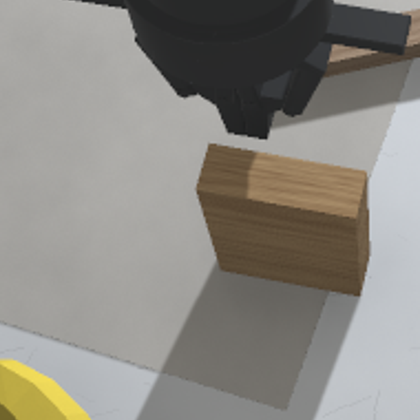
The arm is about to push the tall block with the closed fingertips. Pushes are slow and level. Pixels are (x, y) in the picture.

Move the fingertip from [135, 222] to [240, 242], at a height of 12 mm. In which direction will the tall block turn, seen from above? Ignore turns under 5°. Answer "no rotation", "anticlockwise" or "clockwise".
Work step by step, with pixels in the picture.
In the picture, it goes mostly right.
The center of mass is at [289, 224]. Projected to the push's height, it's at [293, 251].
The push's line passes through the center of mass.
Pushing right, through the center of mass, slides it with almost no turn.
Answer: no rotation
